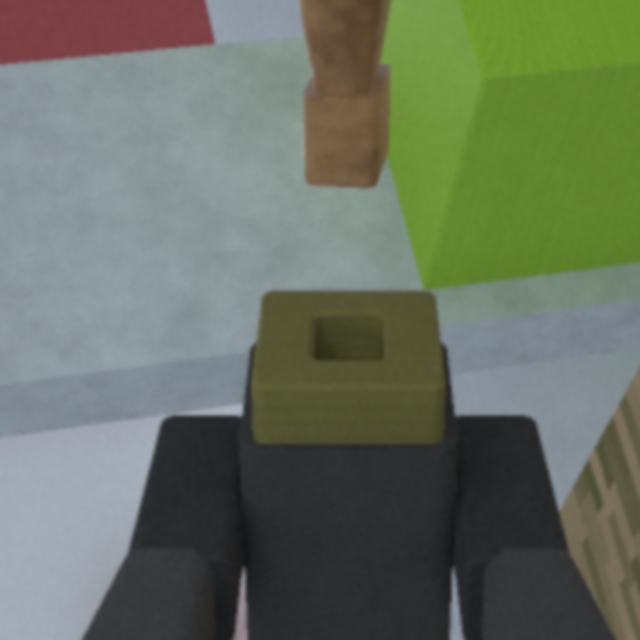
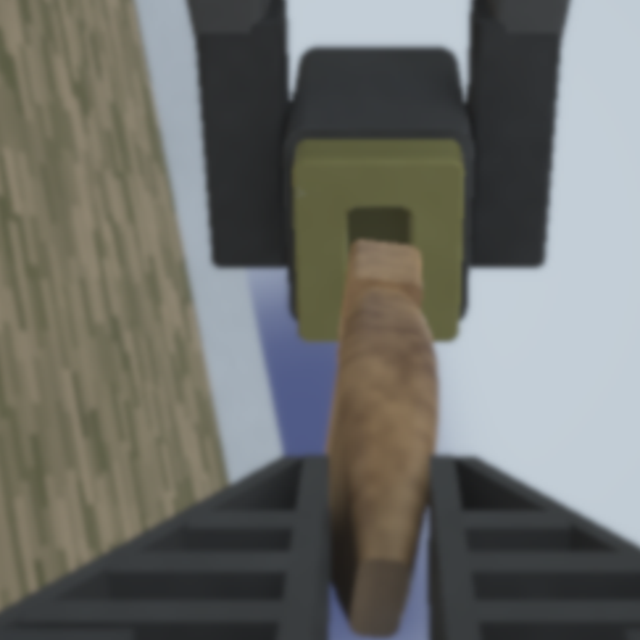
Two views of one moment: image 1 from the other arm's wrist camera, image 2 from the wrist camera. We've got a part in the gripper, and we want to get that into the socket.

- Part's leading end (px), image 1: x=347, y=167
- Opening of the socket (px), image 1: x=348, y=334
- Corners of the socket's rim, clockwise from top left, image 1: x=314, y=311, x=382, y=311, x=384, y=359, x=312, y=359
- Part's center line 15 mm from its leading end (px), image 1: x=347, y=12
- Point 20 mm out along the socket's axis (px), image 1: x=348, y=155
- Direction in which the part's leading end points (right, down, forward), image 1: [0.00, 0.86, 0.51]
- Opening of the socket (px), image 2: x=378, y=255
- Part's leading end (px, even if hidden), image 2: x=379, y=290
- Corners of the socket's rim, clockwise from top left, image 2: x=346, y=209, x=410, y=209, x=409, y=300, x=347, y=300
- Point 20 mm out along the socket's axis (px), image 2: x=378, y=340
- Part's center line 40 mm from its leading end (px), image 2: x=379, y=541
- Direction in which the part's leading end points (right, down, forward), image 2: [0.00, -0.44, 0.90]
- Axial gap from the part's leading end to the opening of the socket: 20.9 mm
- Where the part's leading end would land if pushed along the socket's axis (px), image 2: x=379, y=206
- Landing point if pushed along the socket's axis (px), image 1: x=347, y=360
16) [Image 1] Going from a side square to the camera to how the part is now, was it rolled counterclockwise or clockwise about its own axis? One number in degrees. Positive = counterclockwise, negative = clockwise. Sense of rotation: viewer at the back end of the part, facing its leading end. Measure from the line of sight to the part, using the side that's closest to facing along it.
-8
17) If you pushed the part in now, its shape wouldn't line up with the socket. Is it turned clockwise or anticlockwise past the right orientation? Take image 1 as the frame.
It's turned clockwise past it.
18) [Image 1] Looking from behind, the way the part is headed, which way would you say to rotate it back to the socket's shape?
Counterclockwise.
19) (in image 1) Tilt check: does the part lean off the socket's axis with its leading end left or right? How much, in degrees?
0 degrees
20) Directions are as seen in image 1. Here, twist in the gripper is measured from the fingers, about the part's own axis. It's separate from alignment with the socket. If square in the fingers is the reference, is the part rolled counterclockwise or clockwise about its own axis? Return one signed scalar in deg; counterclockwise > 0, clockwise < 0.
-8
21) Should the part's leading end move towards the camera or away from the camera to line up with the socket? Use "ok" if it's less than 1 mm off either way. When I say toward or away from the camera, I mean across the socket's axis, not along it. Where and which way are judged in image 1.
Away
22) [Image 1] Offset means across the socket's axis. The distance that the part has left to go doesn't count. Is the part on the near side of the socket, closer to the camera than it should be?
Yes
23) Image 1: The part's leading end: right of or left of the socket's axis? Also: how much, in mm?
Left, 0.1 mm
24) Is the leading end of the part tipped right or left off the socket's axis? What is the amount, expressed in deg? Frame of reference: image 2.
0 degrees
